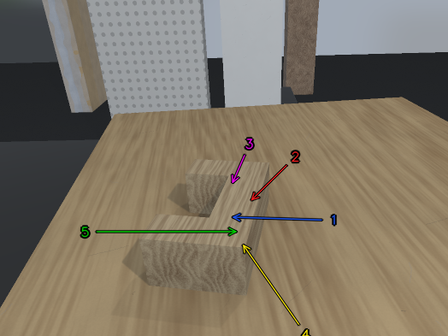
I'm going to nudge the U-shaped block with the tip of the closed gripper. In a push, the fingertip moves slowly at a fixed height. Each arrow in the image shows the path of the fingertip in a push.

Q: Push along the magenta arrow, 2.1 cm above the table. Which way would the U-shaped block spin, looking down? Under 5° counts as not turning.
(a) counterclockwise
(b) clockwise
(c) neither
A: c
